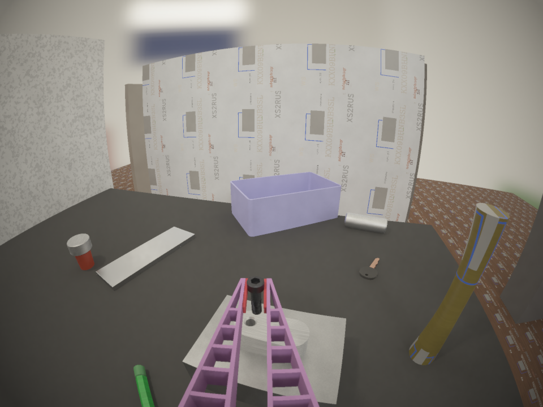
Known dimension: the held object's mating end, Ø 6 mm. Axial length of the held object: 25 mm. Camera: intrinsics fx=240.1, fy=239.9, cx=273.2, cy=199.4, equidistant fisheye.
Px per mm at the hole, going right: 1.5
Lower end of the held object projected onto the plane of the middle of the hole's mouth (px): (257, 332)

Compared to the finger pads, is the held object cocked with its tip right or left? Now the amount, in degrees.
0 deg
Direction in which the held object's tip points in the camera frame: [-0.01, 0.93, 0.38]
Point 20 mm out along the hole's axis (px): (249, 301)

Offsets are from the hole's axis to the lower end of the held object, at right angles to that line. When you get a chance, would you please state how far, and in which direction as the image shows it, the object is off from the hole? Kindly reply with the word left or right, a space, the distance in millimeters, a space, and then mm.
right 4.3 mm

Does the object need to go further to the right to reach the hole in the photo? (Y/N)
N
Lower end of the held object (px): (256, 311)
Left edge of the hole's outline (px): (245, 321)

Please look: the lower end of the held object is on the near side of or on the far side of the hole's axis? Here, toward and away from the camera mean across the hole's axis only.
Near side

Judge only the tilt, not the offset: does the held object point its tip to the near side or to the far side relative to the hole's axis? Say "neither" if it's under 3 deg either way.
neither

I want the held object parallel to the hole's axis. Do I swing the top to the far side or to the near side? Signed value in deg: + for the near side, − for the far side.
-1

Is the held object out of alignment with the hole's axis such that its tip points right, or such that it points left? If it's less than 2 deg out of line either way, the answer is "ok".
ok

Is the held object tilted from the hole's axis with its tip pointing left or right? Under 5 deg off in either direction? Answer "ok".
ok
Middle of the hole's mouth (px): (250, 321)
